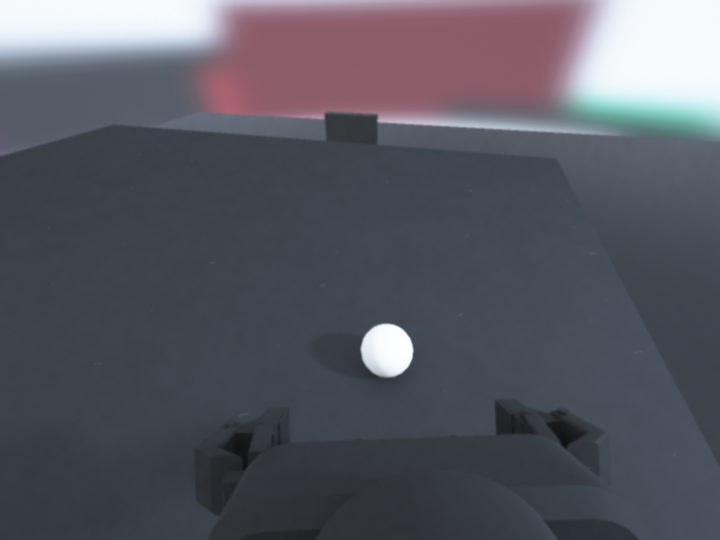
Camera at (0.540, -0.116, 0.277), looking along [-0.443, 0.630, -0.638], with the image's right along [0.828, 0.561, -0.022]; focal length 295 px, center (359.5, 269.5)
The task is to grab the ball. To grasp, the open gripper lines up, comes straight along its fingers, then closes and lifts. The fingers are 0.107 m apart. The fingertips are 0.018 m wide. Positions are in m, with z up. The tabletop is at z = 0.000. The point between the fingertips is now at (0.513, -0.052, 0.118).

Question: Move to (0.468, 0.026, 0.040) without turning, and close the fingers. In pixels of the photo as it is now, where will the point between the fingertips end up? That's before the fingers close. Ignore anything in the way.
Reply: (387, 358)

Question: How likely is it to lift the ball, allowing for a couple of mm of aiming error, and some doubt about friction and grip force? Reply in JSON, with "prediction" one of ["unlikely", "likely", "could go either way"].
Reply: {"prediction": "unlikely"}

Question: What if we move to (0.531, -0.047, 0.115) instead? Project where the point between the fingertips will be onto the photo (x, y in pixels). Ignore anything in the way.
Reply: (427, 435)

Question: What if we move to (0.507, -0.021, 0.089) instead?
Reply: (404, 394)

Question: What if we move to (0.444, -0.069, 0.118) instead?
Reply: (274, 379)

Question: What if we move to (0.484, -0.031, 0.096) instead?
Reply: (367, 383)

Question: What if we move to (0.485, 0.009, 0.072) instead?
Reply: (395, 360)

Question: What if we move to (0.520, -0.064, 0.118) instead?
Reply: (390, 450)

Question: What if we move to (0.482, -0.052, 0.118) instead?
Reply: (344, 389)
